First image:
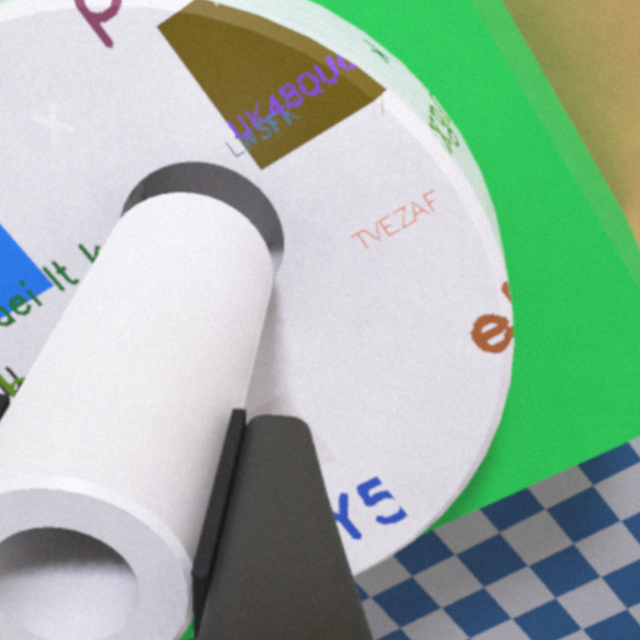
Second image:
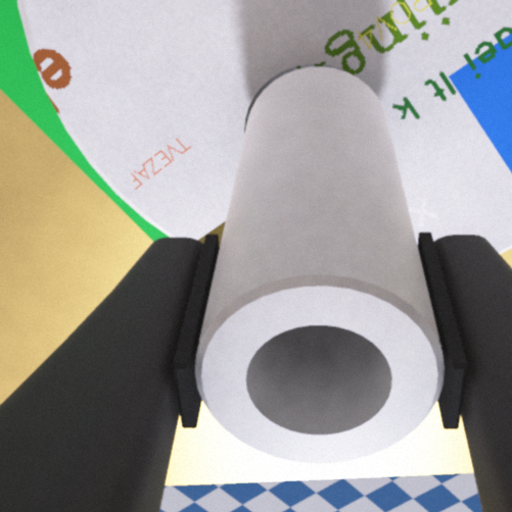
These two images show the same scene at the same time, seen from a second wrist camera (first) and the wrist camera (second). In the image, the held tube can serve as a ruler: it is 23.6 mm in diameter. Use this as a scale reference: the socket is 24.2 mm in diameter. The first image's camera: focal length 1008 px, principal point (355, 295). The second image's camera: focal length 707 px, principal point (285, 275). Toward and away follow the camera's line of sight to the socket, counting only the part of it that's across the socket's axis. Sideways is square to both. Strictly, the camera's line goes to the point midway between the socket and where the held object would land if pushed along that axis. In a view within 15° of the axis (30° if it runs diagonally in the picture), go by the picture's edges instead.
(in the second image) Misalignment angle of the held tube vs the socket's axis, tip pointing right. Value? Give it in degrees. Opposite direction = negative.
+1
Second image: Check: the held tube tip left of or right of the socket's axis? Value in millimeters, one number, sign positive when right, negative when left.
+0.6
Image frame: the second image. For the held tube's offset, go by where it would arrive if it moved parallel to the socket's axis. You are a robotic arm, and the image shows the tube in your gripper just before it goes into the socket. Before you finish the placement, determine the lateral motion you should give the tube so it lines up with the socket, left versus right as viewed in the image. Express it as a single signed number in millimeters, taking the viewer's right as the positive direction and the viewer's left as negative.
-0.6 mm
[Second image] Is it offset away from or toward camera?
Toward
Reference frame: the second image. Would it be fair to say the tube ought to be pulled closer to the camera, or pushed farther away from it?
pushed
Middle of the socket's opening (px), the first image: (201, 239)
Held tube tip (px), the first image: (189, 270)
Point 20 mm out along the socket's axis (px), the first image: (171, 307)
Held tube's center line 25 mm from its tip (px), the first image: (150, 367)
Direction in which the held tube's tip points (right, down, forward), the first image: [0.04, -0.48, 0.88]
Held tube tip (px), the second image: (317, 137)
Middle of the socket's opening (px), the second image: (313, 132)
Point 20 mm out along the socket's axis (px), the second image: (315, 182)
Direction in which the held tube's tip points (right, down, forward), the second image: [0.04, -0.55, 0.84]
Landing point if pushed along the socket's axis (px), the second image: (316, 123)
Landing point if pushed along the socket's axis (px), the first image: (198, 250)
